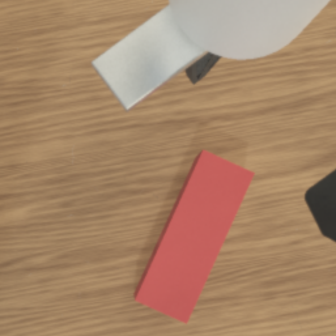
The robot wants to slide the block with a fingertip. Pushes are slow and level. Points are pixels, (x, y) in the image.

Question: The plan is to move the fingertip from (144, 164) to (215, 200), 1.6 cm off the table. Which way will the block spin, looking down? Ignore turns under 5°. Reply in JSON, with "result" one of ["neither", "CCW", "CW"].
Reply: {"result": "CW"}
